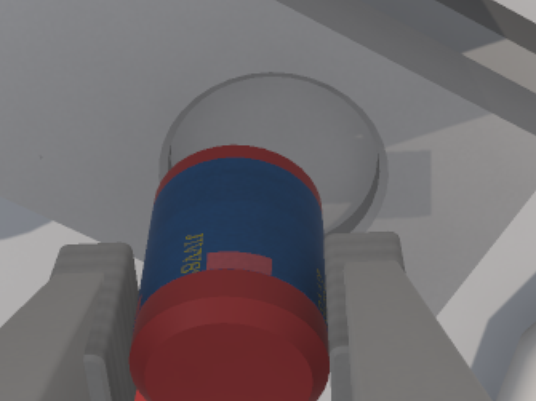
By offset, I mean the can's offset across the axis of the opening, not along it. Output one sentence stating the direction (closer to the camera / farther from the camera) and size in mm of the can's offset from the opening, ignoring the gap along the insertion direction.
The can is 2.8 mm closer to the camera.

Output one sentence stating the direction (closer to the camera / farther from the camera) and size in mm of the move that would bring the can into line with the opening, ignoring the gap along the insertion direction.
Move it 2.8 mm farther from the camera.

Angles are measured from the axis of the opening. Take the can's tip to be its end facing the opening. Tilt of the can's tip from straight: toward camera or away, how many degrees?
Toward, 8°

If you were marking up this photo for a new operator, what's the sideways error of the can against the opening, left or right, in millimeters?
Left, 4.8 mm
